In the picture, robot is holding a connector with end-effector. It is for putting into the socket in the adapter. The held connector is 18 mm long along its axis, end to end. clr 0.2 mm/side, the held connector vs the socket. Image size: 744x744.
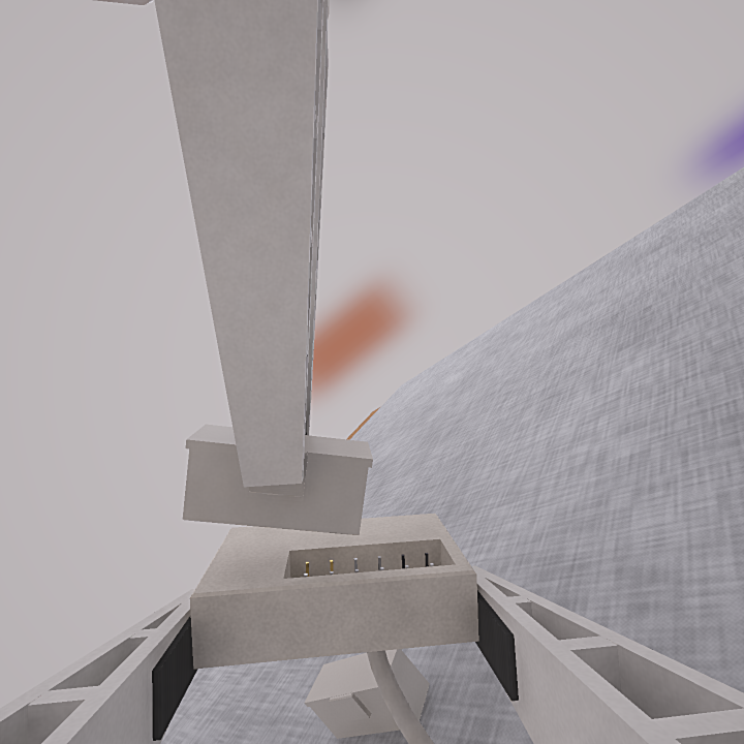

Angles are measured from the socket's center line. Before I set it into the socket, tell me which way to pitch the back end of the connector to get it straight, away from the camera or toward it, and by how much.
Away from the camera by 5°
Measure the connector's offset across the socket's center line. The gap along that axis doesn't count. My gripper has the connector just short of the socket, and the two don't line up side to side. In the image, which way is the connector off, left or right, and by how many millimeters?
Left, 21.5 mm
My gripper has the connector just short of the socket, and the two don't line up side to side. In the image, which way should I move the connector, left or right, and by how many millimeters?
Right, 21.5 mm
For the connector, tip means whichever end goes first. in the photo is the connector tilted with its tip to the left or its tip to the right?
left
